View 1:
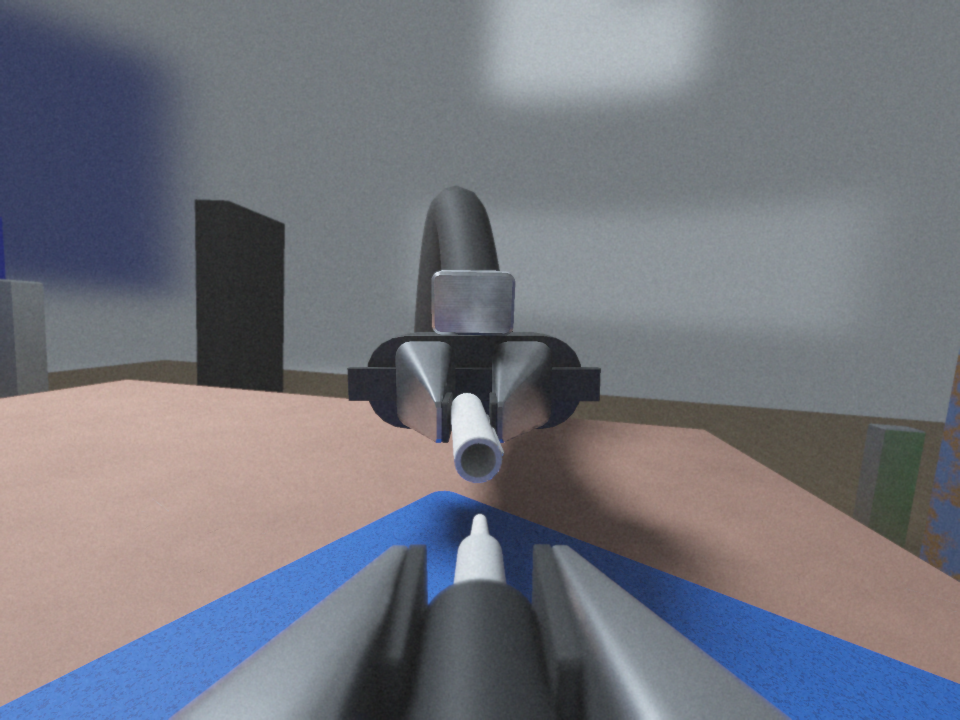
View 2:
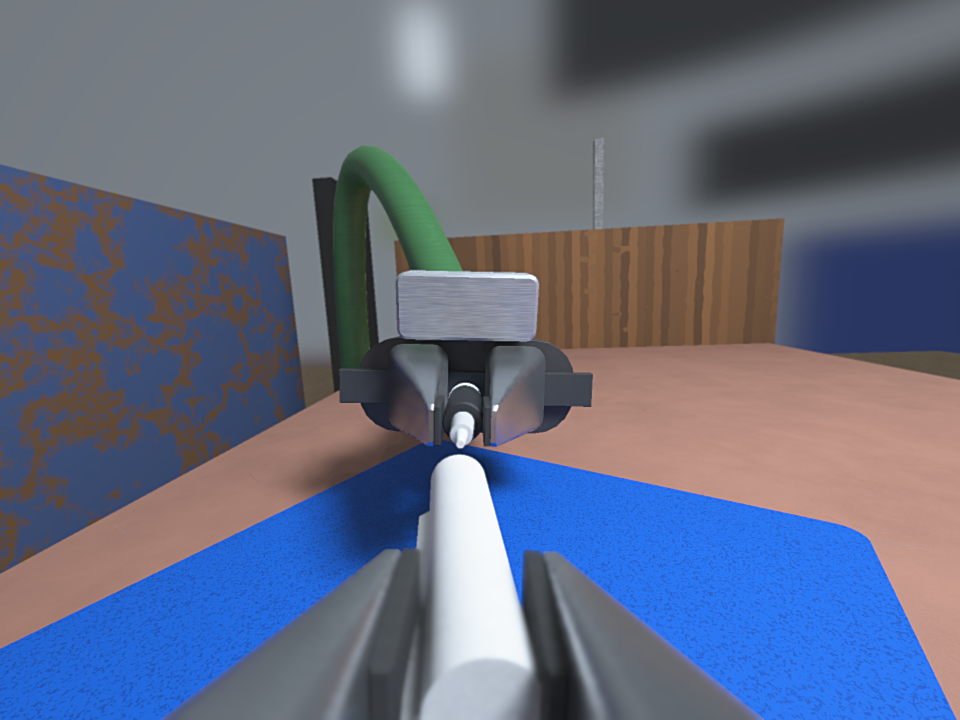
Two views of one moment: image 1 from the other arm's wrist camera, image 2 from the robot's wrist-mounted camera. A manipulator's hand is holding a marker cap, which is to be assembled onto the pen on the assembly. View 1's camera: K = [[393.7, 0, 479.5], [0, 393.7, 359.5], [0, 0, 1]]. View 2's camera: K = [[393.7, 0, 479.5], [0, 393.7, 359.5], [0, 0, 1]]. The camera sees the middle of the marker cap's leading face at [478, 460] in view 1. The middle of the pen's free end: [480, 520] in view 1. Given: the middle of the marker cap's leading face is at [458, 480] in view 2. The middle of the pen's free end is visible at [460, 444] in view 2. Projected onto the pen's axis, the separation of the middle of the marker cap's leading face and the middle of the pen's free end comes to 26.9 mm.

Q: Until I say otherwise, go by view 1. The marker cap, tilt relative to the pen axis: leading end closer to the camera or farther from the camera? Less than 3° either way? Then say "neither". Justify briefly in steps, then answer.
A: Leading end at [478, 460]
50 mm back along its center line: [467, 410]
If it were straight, that would be at [478, 406]
The difference has a component of 4.0 px farther from the camera
At about 2.54 px/mm, that's 4.0 / 2.54 = 1.6 mm
Its tail end leans asin(1.6 / 50) = 2° that way, so its leading end points closer to the camera
=> neither

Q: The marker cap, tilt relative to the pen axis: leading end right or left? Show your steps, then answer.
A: Leading end at [478, 460]
50 mm back along its center line: [467, 410]
If it were straight, that would be at [478, 406]
The difference has a component of 11.7 px left
At about 2.62 px/mm, that's 11.7 / 2.62 = 4.5 mm
Its tail end leans asin(4.5 / 50) = 5° that way, so its leading end points right
=> right

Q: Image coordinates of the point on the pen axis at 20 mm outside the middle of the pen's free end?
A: [480, 473]

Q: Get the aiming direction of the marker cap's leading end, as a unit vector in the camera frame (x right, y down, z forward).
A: [0.09, 0.13, -0.99]

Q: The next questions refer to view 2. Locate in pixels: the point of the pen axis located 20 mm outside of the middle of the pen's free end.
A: [457, 469]

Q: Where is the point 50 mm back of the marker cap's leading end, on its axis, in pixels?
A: [481, 687]

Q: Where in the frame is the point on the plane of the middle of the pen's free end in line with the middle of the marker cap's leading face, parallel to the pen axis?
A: [461, 443]

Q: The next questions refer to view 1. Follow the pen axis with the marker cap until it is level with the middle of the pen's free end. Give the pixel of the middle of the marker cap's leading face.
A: [477, 519]
